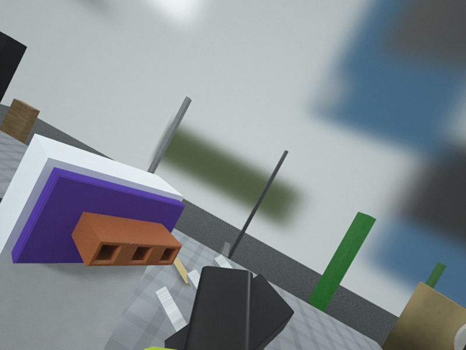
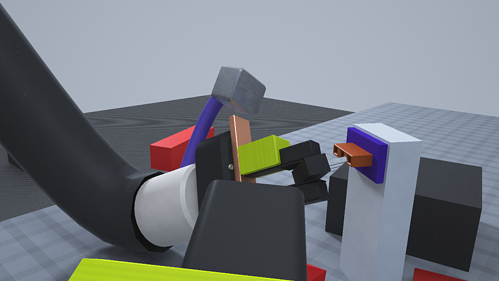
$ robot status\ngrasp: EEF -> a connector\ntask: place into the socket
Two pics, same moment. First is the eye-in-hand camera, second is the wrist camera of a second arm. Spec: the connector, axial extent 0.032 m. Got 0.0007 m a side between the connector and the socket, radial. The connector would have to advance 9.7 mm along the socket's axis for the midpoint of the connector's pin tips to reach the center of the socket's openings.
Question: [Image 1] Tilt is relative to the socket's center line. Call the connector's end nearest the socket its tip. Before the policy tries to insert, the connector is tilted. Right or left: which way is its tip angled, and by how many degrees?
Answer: Right, 6 degrees
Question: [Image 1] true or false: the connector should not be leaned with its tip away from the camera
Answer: false
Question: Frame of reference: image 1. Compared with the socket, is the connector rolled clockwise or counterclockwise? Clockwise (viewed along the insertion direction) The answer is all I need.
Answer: Counterclockwise
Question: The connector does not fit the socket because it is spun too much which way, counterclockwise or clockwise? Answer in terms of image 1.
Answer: counterclockwise
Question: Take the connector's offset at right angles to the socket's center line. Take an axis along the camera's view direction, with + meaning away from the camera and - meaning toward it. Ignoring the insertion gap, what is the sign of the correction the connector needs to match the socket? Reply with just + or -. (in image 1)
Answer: -
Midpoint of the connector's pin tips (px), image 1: x=191, y=274
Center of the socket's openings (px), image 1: x=141, y=255
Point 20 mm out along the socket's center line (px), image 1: x=172, y=296
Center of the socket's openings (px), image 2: x=341, y=154
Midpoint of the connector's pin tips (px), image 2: x=339, y=163
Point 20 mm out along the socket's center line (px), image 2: x=318, y=156
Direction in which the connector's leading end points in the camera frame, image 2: [0.96, -0.21, 0.21]
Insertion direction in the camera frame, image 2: [0.98, -0.04, 0.21]
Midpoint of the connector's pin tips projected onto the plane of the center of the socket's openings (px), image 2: x=351, y=163
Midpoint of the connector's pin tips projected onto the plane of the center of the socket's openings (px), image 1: x=177, y=258
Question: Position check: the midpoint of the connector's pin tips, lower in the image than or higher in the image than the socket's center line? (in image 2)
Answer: Lower
